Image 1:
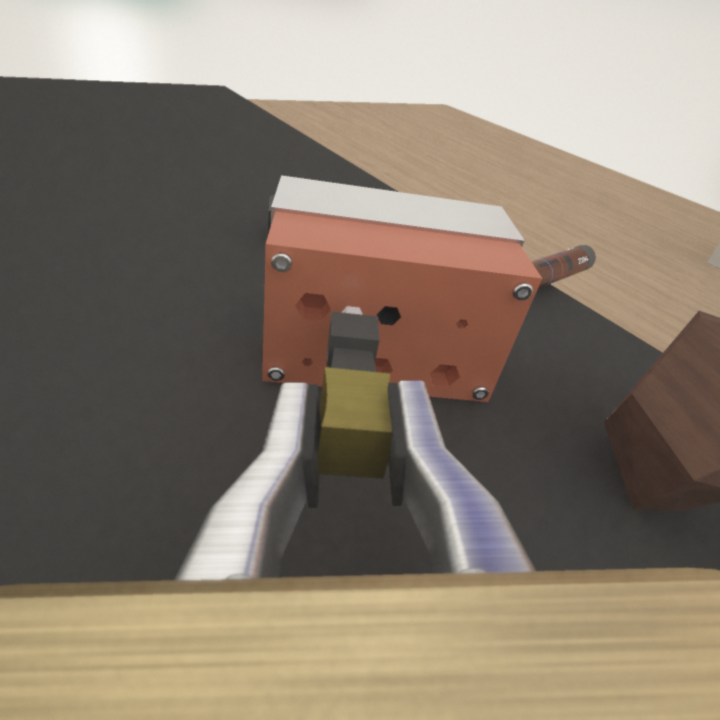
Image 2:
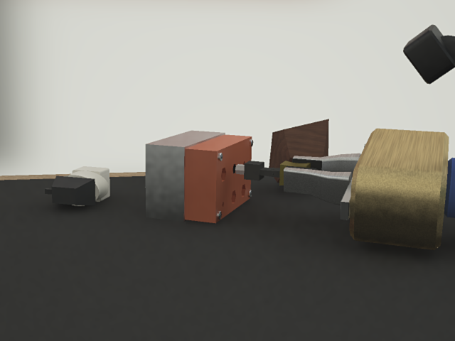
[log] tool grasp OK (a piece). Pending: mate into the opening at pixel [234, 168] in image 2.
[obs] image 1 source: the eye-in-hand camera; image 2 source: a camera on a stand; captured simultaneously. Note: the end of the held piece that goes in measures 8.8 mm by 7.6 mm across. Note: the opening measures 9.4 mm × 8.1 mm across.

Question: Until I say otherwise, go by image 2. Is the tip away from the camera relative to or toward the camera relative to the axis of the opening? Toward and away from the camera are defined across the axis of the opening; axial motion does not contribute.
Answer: toward
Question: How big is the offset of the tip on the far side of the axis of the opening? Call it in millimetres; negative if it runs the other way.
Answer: -14.5
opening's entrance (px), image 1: [388, 315]
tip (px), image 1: [351, 315]
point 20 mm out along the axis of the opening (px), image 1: [393, 349]
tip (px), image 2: [236, 169]
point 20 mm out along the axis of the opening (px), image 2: [256, 170]
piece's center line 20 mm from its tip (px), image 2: [259, 171]
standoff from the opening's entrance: 7.0 mm
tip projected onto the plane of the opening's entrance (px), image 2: [229, 168]
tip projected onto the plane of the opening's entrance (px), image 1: [351, 304]
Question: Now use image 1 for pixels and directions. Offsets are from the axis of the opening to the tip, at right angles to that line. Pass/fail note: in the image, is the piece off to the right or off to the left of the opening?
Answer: Off to the left
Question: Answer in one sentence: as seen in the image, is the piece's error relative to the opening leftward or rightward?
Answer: Its error is leftward.
